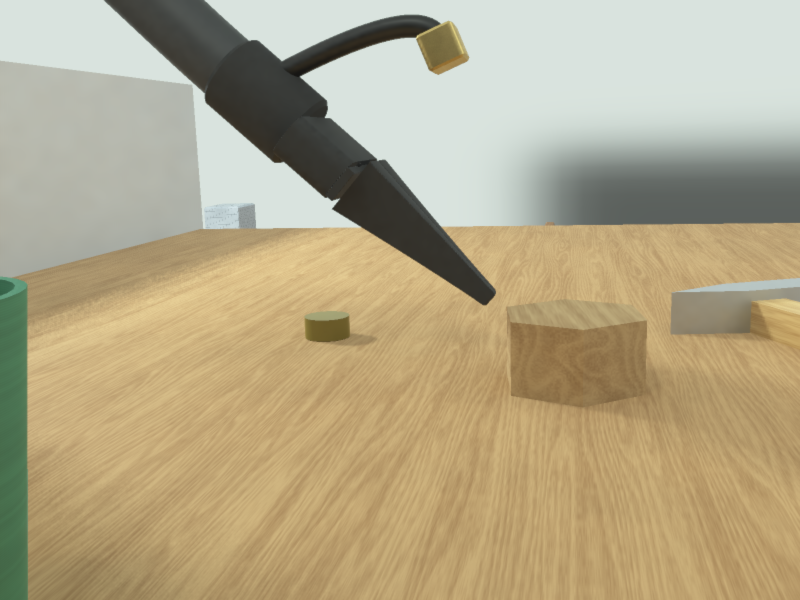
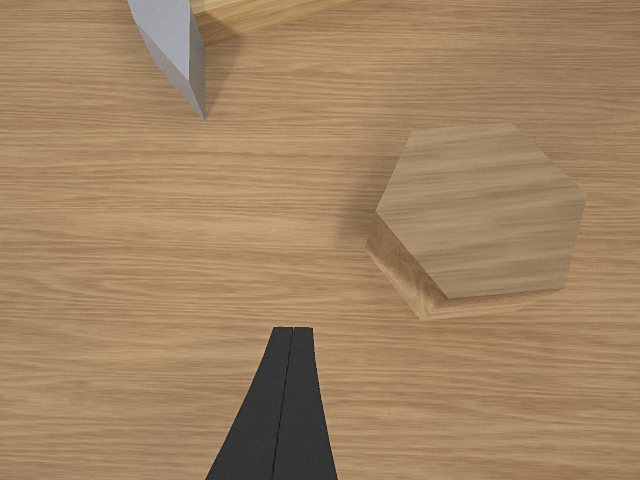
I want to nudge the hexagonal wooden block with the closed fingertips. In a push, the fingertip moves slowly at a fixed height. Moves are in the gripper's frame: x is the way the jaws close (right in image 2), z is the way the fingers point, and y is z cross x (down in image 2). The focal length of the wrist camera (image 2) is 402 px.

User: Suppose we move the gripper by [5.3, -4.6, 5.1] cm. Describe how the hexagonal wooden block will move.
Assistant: It slides, and turns clockwise by about 35° (seen from above).
